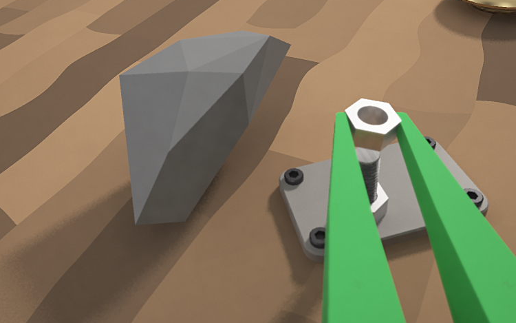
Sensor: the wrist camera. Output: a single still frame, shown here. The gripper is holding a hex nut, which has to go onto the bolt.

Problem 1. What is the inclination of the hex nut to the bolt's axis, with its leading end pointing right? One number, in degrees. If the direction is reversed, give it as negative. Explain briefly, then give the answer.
Leading end at (368, 133)
10 mm back along its center line: (374, 106)
If it were straight, that would be at (370, 105)
The difference has a component of 4.7 px right
At about 3.93 px/mm, that's 4.7 / 3.93 = 1.2 mm
Its top leans asin(1.2 / 10) = 7° that way, so its leading end points left
Answer: -7
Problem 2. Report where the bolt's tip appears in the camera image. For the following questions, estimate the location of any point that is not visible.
(366, 153)
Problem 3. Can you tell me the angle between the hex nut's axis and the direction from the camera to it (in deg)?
49 degrees
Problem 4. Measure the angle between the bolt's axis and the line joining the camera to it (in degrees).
48 degrees
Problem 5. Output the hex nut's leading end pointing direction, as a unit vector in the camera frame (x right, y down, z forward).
[0.00, 0.75, 0.66]
